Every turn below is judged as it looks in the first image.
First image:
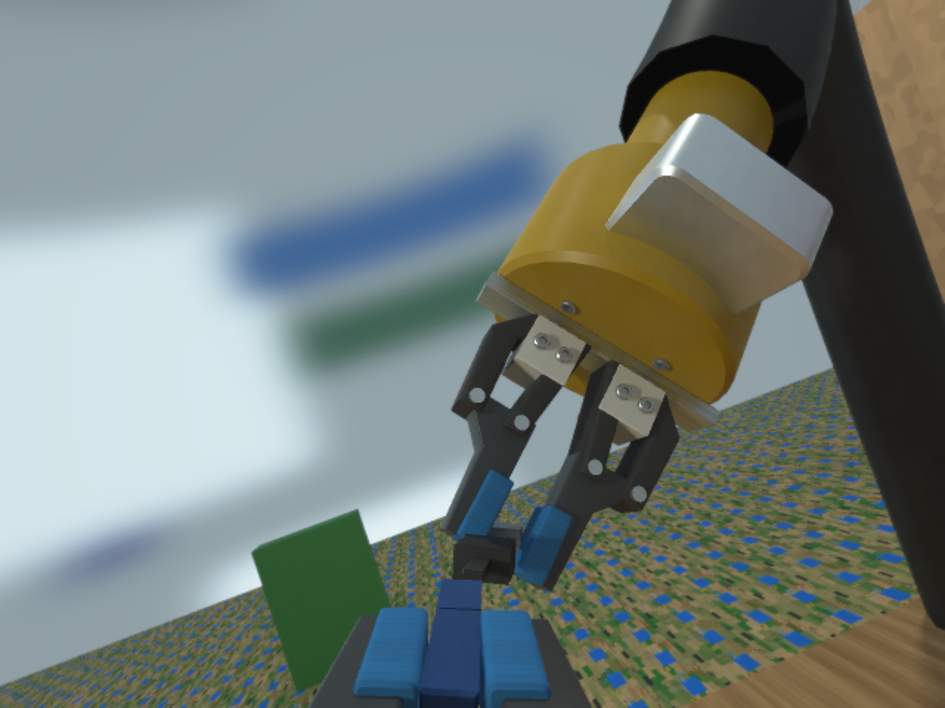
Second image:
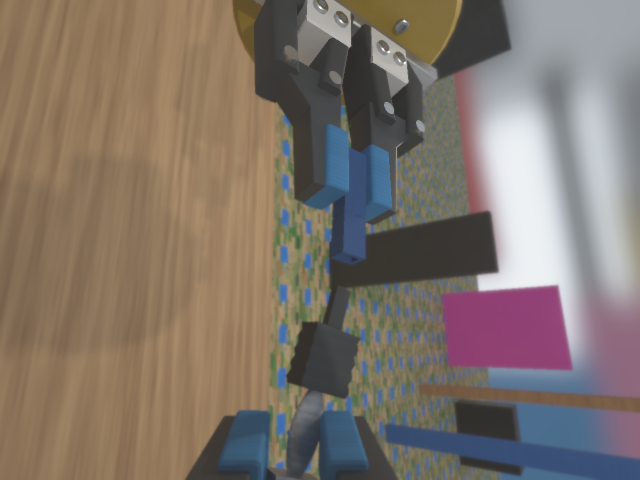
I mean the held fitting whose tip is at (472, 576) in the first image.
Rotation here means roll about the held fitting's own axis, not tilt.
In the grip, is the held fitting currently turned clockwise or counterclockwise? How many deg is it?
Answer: 29° counterclockwise
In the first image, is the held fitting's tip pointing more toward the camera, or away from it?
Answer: toward
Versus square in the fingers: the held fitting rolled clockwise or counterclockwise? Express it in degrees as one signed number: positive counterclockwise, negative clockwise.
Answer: +29
